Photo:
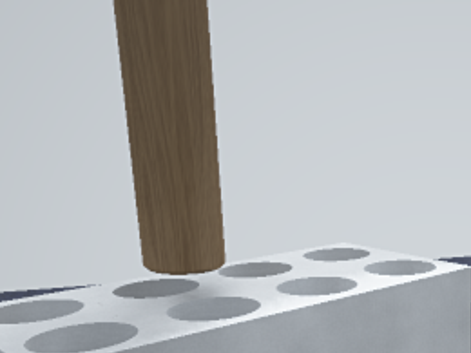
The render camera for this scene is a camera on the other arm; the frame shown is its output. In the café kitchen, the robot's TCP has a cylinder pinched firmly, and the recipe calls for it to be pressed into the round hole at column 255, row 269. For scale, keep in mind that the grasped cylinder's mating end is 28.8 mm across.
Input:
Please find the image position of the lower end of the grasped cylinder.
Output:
(185, 266)
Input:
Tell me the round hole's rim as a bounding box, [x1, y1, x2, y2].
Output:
[217, 261, 292, 277]
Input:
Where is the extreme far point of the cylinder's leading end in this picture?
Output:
(186, 258)
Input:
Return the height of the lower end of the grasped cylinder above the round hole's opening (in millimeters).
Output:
8.8
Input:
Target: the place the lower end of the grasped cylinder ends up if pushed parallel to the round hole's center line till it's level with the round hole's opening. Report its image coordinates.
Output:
(188, 289)
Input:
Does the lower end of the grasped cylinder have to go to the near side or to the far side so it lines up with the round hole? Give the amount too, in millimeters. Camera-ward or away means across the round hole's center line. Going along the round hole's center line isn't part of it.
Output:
Can't tell exactly from this view: somewhere between 18.0 mm to the far side and 33.0 mm to the far side. I'd look again from closer, or from another side.
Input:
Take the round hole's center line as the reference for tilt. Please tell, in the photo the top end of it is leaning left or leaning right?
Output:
right
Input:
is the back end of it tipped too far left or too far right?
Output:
right
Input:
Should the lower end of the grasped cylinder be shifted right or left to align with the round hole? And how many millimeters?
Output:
26.1 mm right
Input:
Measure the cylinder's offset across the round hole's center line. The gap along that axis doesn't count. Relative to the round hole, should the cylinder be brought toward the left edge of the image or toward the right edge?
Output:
It should be brought toward the right edge.
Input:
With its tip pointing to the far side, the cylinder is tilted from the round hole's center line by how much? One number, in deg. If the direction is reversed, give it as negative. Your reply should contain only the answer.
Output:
2
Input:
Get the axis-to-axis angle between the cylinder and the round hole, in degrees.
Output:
3
